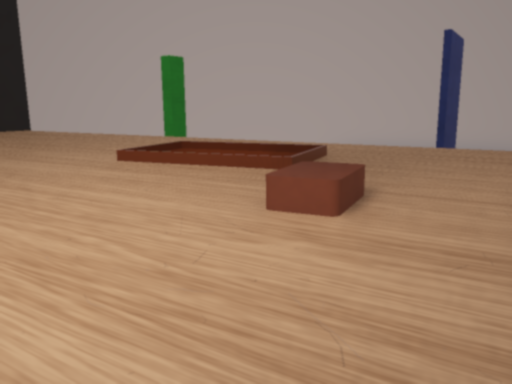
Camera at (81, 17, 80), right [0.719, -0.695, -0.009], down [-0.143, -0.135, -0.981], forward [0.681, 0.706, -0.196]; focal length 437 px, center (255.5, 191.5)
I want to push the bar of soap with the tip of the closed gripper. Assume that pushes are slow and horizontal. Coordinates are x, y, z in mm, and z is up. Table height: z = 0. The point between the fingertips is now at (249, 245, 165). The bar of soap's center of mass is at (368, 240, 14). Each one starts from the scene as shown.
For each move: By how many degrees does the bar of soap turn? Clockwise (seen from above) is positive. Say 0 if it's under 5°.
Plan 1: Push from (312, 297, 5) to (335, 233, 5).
-25
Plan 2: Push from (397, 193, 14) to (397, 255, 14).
-41
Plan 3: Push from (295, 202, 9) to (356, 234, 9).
0
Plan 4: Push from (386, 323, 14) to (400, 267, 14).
16
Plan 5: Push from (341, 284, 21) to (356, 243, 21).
-19
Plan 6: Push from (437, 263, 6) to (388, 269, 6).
-23
